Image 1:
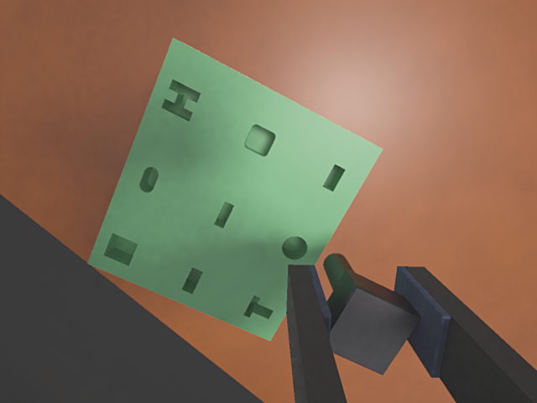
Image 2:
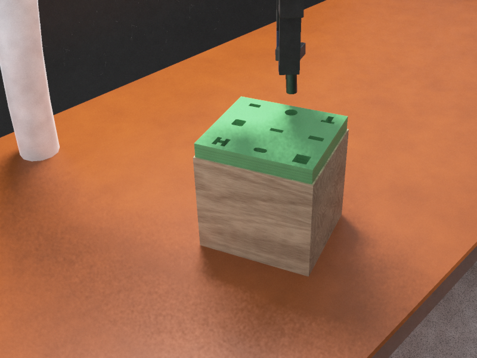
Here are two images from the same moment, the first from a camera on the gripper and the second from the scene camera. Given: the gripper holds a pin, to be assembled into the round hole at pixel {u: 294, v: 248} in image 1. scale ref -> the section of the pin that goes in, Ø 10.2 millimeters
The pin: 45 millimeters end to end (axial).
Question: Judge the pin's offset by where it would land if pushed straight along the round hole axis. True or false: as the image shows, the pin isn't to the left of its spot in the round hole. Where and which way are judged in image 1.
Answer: True
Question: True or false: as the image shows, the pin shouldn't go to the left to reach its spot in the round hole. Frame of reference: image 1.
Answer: False
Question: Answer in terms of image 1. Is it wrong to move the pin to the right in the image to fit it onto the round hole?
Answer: Yes
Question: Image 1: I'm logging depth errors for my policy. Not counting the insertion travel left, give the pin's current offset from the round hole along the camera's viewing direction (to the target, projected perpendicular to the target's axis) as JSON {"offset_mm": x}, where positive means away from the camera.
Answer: {"offset_mm": 7.0}
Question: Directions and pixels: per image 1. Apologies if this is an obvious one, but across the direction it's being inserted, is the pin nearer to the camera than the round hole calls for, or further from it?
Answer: further
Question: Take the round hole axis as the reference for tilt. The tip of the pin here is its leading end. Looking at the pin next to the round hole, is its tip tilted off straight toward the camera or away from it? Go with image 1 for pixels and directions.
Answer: Its tip is tilted off away from the camera.
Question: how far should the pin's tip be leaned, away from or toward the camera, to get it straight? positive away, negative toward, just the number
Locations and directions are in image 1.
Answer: -3°
